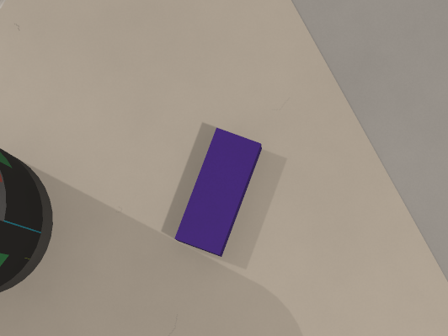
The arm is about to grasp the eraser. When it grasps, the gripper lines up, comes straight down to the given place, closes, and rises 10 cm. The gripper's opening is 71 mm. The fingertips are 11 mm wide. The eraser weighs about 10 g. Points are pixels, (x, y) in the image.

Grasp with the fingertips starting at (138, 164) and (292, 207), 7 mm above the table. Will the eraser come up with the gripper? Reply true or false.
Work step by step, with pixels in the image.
Way in: clear.
The fingers overlap it by 4 mm from their tips.
Width at the pads: 21 mm
Once gripped, the pads press on it head-on.
Weight: about 10 g
Center of mass: (219, 192), 2 mm horizontally from the middle of where it's gripped
The pads can hold that.
Answer: true
